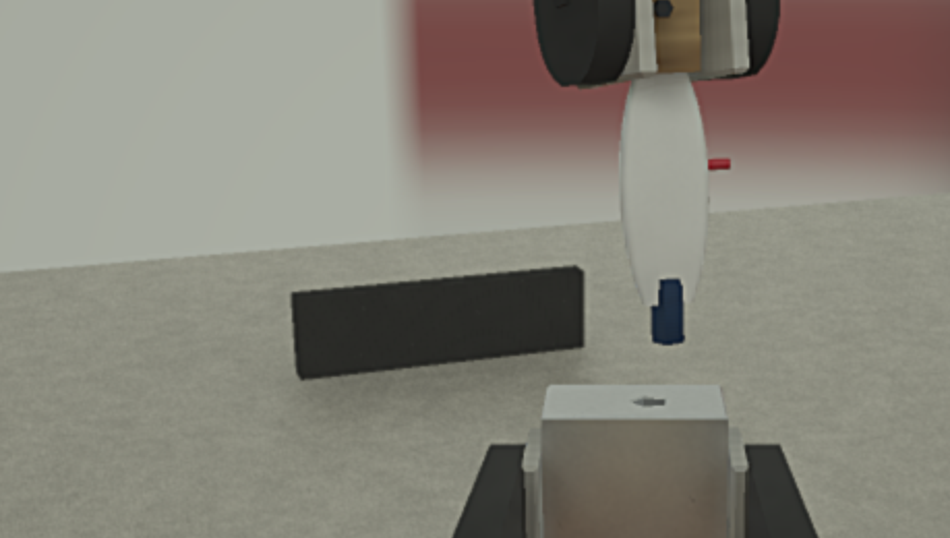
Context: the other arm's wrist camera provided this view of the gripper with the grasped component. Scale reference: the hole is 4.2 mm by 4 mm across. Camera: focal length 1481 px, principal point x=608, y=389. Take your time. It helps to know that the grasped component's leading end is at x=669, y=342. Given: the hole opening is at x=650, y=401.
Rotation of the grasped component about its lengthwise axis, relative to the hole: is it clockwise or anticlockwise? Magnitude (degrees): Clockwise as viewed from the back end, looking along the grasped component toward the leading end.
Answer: Hard to tell from this view: somewhere between 15° clockwise and 14° anticlockwise. A closer look or another angle would help.
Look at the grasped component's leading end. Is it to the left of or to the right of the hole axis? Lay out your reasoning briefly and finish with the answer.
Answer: Leading end at x=669, y=342, hole at x=650, y=401
Gap along the axis ≈ 7.9 mm
Pushed straight in, it lands at x=668, y=409
Its miss has a component of 18.7 px to the right
Scale that way ≈ 8.71 px/mm
Offset = 18.7 / 8.71 = 2.1 mm
=> Right
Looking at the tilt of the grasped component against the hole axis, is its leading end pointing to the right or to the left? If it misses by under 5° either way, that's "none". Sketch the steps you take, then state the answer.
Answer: Leading end at x=669, y=342
30 mm back along its center line: x=660, y=69
If it were straight, that would be at x=670, y=69
The difference has a component of 10.5 px to the left
At about 9.38 px/mm, that's 10.5 / 9.38 = 1.1 mm
Its back end leans asin(1.1 / 30) = 2° that way, so its leading end points to the right
=> none
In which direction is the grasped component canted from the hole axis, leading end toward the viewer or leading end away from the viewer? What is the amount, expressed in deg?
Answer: 0°
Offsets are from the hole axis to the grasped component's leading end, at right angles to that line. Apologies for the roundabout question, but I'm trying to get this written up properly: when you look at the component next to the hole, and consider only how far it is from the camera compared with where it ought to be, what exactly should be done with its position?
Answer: Move it farther from the camera
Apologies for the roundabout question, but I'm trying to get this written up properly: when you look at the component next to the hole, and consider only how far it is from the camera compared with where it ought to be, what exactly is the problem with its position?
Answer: It's too close to the camera
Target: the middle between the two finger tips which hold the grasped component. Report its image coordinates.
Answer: x=660, y=80
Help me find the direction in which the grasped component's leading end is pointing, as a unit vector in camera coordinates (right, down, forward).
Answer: [0.04, 0.96, 0.27]
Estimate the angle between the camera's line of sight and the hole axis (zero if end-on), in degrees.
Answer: 74°
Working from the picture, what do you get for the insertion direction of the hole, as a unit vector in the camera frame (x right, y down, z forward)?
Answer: [0.01, 0.96, 0.28]
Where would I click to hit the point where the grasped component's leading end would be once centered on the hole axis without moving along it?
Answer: x=650, y=334
